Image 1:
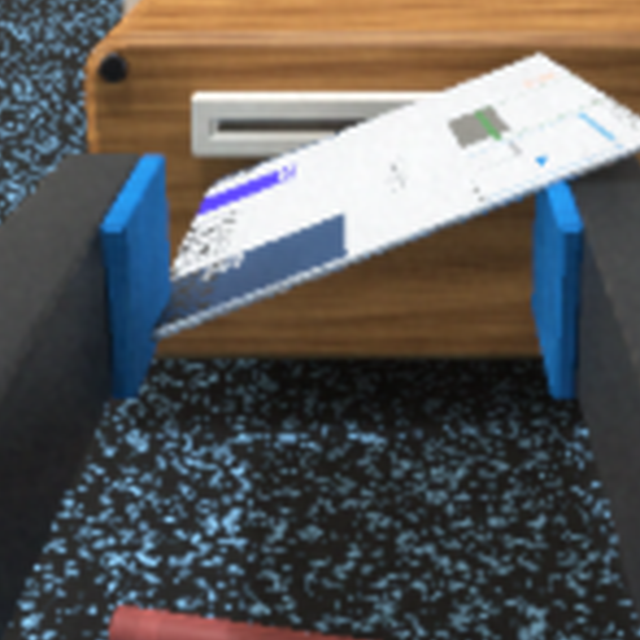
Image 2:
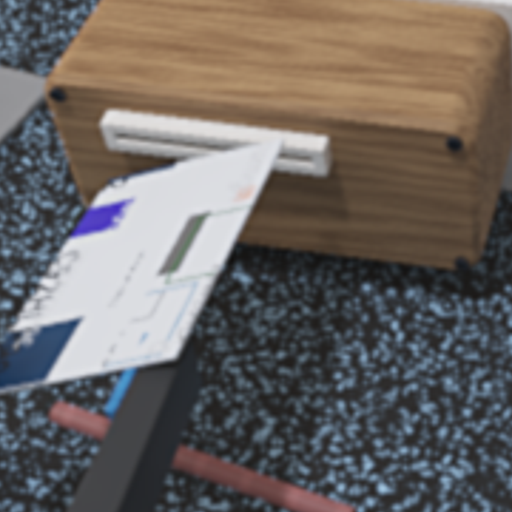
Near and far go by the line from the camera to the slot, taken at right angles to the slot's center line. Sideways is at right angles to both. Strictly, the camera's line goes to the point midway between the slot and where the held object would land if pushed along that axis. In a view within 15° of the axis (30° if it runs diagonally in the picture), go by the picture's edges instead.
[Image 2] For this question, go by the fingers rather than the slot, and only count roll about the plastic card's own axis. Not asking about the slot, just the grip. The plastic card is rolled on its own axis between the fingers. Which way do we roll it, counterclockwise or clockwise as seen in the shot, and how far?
Clockwise, 21.1°
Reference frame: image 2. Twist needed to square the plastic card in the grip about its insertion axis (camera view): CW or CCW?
CW
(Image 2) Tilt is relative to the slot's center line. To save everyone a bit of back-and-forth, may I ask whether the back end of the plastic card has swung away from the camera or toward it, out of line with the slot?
Toward
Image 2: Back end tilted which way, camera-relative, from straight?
Toward the camera.
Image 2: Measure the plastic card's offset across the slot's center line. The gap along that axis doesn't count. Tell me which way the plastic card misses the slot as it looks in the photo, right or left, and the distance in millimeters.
Left, 3 millimeters
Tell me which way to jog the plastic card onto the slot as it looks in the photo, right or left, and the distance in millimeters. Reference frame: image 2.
Right, 3 millimeters
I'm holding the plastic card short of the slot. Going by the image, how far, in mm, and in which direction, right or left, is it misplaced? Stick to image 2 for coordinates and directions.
3 mm, left
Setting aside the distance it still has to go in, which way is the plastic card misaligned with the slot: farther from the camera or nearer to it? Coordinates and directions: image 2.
Nearer
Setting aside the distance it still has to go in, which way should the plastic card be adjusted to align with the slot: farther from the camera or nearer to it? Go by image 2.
Farther
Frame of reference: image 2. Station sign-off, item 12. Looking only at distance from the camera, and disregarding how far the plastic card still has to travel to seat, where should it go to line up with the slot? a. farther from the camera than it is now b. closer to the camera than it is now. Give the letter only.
a
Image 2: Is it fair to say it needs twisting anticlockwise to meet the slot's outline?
No
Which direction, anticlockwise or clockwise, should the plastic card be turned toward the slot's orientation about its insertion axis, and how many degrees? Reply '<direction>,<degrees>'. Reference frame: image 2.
clockwise,20.9
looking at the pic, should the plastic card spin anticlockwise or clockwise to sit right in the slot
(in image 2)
clockwise
